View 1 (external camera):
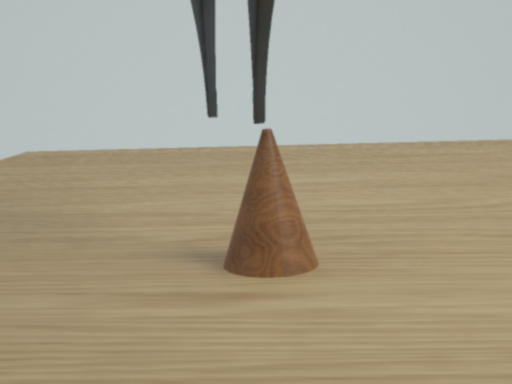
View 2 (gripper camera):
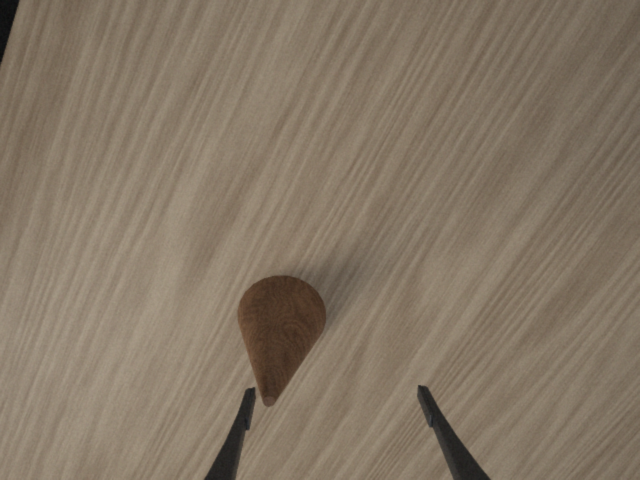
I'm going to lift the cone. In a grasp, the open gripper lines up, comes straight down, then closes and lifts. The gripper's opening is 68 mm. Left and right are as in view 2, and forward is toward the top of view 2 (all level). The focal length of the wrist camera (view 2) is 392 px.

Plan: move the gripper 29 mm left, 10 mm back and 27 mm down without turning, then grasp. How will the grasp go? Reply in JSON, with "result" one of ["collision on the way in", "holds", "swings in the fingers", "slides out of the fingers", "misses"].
{"result": "holds"}

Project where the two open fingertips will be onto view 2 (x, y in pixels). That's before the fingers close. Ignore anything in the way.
(204, 375) and (343, 373)

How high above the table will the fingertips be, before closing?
56 mm

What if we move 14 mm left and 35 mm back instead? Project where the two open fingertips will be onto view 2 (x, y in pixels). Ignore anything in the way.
(227, 460) and (380, 457)

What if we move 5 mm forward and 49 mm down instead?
(267, 324) and (394, 323)

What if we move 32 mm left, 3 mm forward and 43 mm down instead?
(205, 335) and (336, 333)

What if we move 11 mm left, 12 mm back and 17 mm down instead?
(238, 391) and (383, 389)
